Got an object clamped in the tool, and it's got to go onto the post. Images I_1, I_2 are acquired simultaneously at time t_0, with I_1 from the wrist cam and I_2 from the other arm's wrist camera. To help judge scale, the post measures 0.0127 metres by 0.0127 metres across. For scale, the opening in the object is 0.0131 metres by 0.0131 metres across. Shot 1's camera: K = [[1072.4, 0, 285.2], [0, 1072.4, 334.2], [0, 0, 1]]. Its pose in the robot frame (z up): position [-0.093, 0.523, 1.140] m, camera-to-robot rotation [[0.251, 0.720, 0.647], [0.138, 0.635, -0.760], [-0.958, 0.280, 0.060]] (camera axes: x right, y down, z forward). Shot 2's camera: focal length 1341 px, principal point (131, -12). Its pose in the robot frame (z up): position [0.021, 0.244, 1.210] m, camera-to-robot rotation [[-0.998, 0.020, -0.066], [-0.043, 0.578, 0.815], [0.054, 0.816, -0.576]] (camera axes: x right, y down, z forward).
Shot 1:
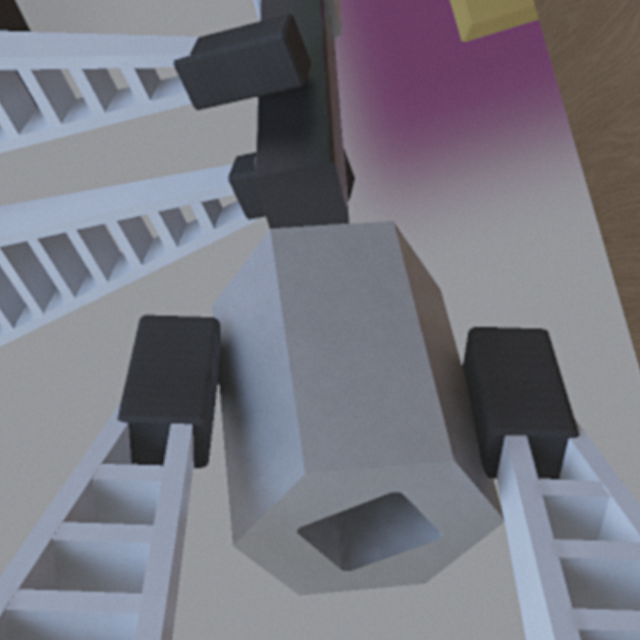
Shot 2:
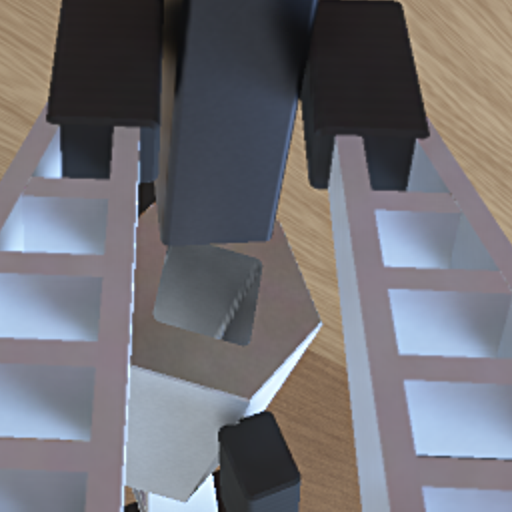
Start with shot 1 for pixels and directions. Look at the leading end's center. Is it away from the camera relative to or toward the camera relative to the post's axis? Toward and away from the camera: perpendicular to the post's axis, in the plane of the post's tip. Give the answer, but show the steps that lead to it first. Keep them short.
Shot 1: leading end at (327, 296), post at (303, 202)
Shot 2: leading end at (209, 289), post at (210, 196)
Let g be the gap along the axis, d the offset away from shot 1's camera, and s the offset to the right in shot 1
s ≈ 2.9 mm
In shot 1 it looks 12.7 mm out along the axis: 0.57 g + 0.82 d - 0.01 s = 12.7
In shot 2 it looks 1.4 mm across the axis (right is positive): -0.91 d - 0.41 s = 1.4
Solving: g = 26.4 mm, d = -2.8 mm
Final answer: toward
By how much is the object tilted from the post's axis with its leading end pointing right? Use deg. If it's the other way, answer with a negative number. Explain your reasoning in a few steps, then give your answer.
Leading end at (327, 296)
30 mm back along its center line: (361, 482)
If it were straight, that would be at (335, 463)
The difference has a component of 25.5 px right
At about 8.59 px/mm, that's 25.5 / 8.59 = 3.0 mm
Its back end leans asin(3.0 / 30) = 6° that way, so its leading end points left
Final answer: -6
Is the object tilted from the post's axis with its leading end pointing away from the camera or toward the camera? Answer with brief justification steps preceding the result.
If it were straight, the object would be seen about 40° from end-on
It's seen about 48° from end-on
Its back end leans 48 - 40 = 8° away from the camera, so its leading end points toward the camera
Final answer: toward
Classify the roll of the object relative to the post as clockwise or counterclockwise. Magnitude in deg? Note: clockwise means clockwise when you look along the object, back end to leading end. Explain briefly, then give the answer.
Across its leading end, its midline runs from (241, 335) to (417, 254)
Matched to the post, that would run from (230, 319) to (425, 272)
So it's rolled about 16° counterclockwise
Final answer: counterclockwise, 16°
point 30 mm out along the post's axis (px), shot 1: (306, 330)
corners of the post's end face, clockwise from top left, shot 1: (253, 177), (334, 161), (350, 227), (273, 242)
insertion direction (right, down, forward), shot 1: [0.00, -0.67, 0.74]
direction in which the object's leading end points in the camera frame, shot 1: [-0.11, -0.76, 0.64]
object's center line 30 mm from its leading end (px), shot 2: (161, 382)
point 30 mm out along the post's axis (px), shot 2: (192, 327)
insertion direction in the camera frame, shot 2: [0.03, -0.69, -0.73]
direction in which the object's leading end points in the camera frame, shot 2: [0.19, -0.63, -0.75]
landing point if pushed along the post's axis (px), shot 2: (226, 171)
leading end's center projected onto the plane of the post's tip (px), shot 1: (321, 186)
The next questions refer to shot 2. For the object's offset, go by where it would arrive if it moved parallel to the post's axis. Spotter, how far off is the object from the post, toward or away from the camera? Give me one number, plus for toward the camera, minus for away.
-3.9 mm
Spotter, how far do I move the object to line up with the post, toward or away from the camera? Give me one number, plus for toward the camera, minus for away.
+3.9 mm
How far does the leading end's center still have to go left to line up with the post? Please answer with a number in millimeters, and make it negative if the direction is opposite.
1.4
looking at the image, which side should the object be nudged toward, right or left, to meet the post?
left
